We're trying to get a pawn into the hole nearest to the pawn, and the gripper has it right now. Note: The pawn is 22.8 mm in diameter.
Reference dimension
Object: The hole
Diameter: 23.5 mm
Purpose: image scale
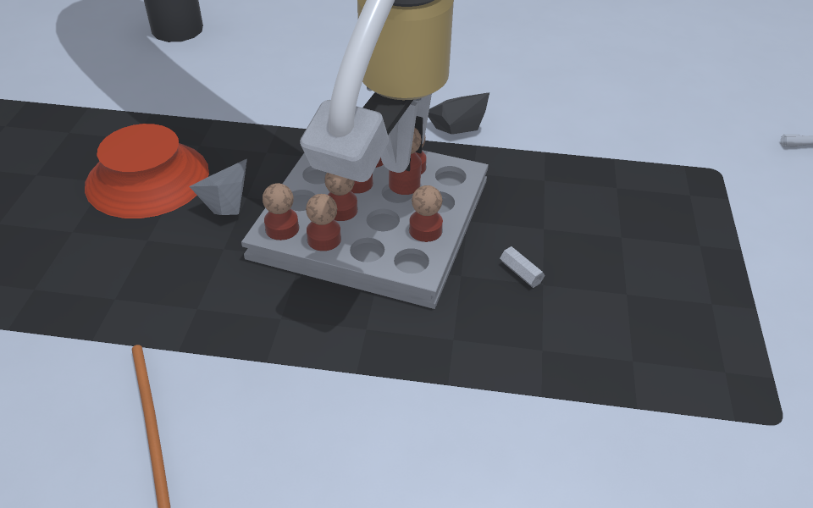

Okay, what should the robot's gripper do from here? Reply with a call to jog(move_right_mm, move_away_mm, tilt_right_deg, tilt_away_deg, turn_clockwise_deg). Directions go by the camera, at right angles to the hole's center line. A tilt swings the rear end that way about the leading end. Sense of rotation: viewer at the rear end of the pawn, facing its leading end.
jog(-4.9, 2.1, -1, -2, 0)

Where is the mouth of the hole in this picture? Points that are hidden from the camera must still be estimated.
(397, 192)

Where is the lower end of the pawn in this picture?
(404, 185)

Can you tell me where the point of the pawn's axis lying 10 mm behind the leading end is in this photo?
(404, 174)

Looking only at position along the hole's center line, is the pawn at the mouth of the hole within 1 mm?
No

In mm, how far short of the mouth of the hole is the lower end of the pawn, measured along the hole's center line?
8.5 mm

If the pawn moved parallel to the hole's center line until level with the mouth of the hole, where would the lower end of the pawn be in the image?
(404, 194)

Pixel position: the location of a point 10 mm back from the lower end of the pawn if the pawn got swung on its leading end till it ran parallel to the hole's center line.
(404, 174)

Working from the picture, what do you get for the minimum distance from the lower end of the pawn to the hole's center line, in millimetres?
5.3 mm
